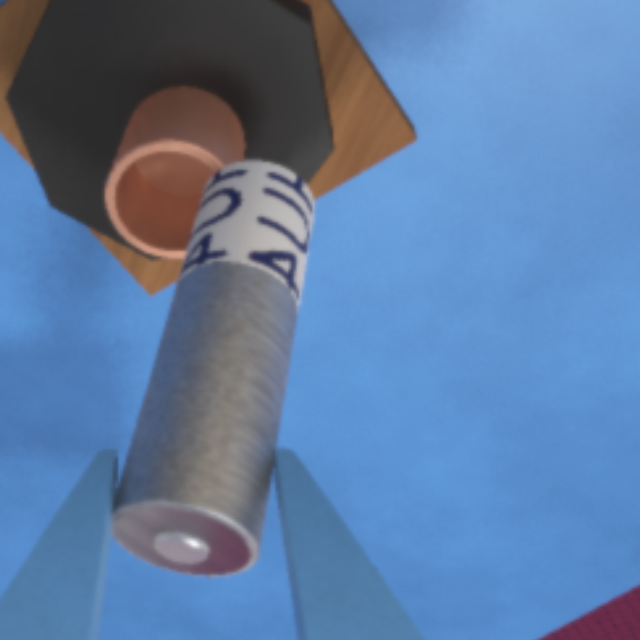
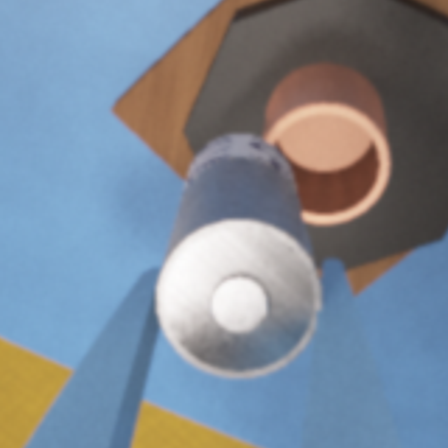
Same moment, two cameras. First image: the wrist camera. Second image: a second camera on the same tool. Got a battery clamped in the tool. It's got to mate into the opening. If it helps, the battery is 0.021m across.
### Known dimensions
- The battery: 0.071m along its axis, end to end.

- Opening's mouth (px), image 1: (170, 203)
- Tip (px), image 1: (258, 204)
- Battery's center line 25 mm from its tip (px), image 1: (236, 301)
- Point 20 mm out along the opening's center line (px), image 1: (157, 259)
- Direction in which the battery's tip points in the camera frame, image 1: [0.21, -0.75, 0.63]
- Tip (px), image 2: (240, 186)
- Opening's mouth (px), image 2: (324, 165)
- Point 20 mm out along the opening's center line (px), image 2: (324, 210)
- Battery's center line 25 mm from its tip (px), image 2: (239, 216)
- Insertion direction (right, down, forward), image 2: [-0.11, -0.51, 0.85]
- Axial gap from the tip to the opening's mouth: 0.0024 m
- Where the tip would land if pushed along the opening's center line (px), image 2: (241, 181)
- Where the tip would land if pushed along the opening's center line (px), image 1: (258, 198)
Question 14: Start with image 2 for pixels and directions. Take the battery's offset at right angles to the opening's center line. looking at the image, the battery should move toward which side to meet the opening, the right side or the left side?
the right side
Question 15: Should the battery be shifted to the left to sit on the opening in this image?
No
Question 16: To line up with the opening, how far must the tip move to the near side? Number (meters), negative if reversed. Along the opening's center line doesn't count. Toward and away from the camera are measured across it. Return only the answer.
+0.0051
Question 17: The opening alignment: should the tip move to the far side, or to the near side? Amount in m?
0.0051 m to the near side
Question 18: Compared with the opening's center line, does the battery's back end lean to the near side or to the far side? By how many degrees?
13° to the near side
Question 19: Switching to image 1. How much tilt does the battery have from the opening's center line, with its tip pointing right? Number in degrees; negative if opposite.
+4
